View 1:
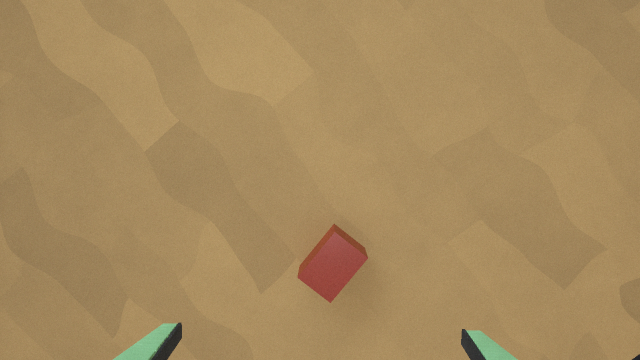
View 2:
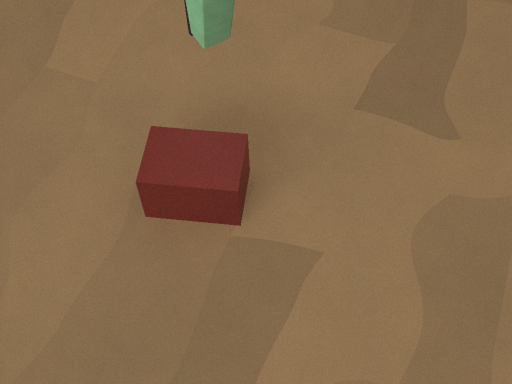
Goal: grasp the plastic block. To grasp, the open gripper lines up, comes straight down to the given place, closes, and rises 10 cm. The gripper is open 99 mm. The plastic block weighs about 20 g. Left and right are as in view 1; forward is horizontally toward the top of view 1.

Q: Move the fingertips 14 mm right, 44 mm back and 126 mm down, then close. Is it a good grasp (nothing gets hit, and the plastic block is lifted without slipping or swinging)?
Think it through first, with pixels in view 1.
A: Open fingertips: (269, 303) and (420, 306)
Their height above the table: 10 mm
Way in: clear.
Between the pads: nothing. They close 4 mm to the side of it.
Answer: No

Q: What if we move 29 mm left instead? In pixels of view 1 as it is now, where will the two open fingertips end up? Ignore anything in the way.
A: (99, 330) and (378, 336)

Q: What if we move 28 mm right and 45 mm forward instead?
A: (258, 205) and (549, 211)

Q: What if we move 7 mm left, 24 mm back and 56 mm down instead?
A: (207, 323) and (409, 328)

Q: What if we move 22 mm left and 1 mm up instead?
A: (118, 331) and (399, 338)

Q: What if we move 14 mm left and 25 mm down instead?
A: (167, 301) and (407, 306)

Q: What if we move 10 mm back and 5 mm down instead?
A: (187, 349) and (456, 355)

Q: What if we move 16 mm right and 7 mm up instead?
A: (221, 339) and (514, 346)
